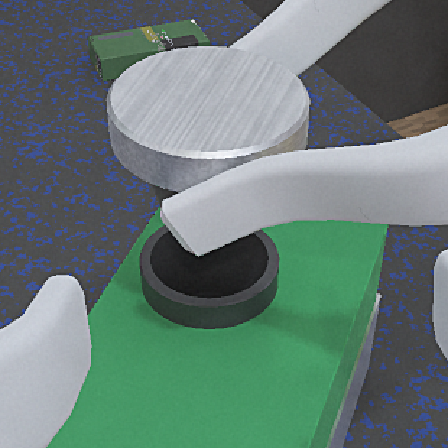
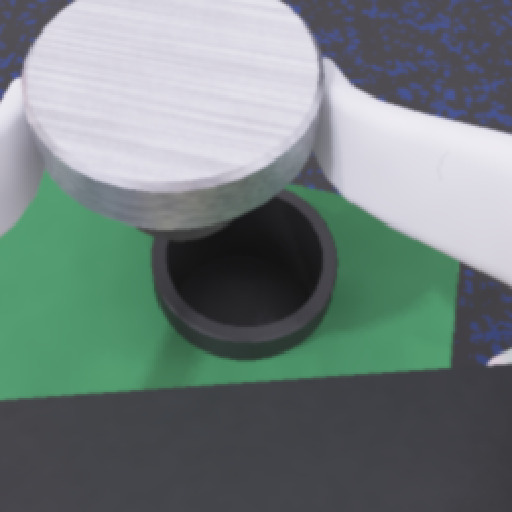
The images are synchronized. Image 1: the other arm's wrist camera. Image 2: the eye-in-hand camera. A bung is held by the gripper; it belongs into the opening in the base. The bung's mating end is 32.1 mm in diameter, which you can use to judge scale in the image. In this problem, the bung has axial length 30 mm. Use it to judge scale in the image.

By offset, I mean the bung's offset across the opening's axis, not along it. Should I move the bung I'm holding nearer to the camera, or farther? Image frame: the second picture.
I should move it farther.
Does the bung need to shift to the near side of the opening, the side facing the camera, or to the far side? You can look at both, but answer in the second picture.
far
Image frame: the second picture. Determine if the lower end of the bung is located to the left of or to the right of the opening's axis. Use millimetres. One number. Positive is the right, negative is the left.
-12.0
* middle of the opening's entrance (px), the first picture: x=209, y=257
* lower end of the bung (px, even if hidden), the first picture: x=210, y=202
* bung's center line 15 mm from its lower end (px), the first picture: x=209, y=151
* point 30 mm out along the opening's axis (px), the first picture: x=207, y=167
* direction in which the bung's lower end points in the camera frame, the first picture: [-0.04, 0.68, 0.73]
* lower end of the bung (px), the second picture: x=180, y=181
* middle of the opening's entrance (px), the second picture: x=244, y=254
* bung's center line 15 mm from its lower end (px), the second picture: x=176, y=127
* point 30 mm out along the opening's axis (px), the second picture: x=247, y=167
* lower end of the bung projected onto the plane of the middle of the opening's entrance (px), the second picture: x=186, y=261
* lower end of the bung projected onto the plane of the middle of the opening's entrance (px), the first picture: x=212, y=286
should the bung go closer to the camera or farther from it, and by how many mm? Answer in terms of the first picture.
farther from the camera, 12.1 mm
